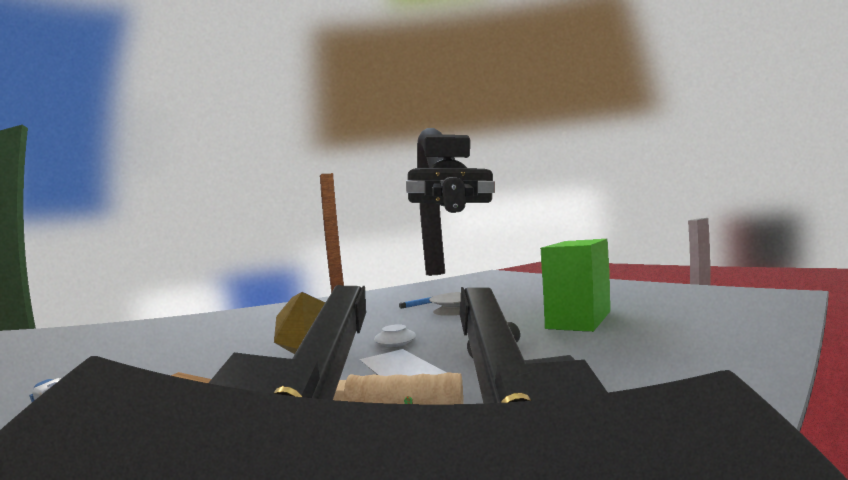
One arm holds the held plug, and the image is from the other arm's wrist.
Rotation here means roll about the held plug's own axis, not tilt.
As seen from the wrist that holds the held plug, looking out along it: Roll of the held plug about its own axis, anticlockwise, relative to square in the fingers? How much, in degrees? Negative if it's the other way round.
-5
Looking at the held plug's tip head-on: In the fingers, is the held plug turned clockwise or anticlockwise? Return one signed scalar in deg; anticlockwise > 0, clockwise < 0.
5
